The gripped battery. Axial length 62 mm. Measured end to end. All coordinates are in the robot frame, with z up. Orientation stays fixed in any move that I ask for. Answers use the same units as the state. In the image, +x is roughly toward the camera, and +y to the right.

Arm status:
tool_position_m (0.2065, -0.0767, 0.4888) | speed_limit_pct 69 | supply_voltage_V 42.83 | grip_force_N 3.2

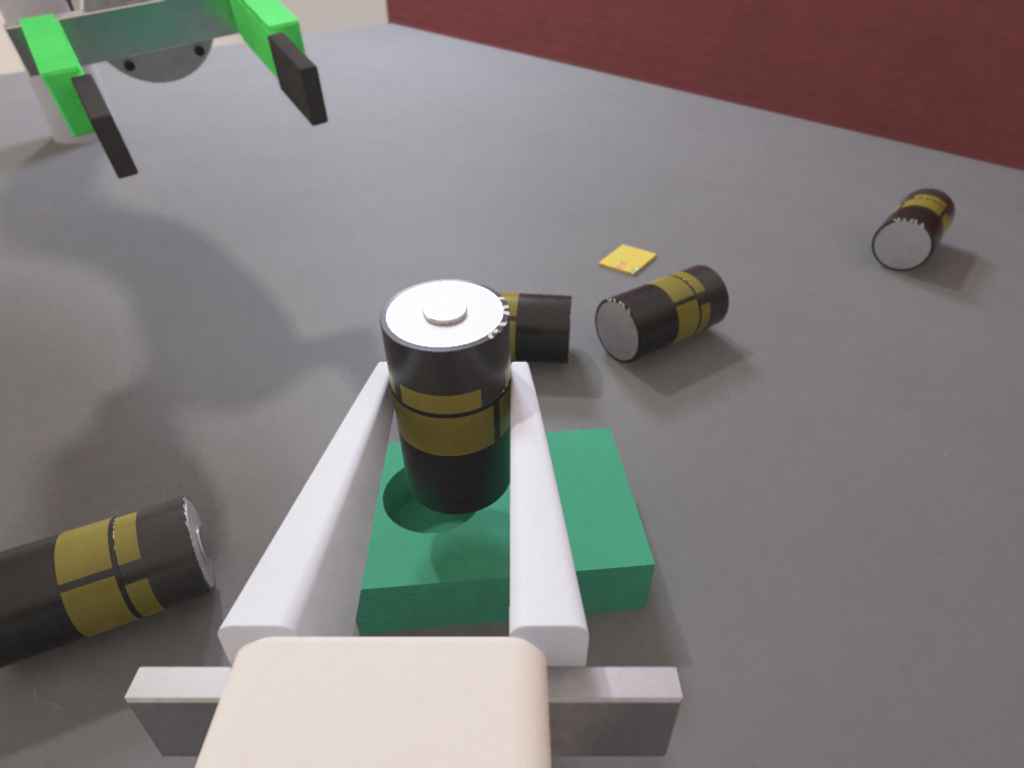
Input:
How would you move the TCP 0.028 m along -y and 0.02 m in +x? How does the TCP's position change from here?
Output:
(0.0200, -0.0280, 0.0000)

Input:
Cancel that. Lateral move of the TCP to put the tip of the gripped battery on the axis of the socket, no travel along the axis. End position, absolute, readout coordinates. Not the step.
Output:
(0.1978, -0.0863, 0.4888)
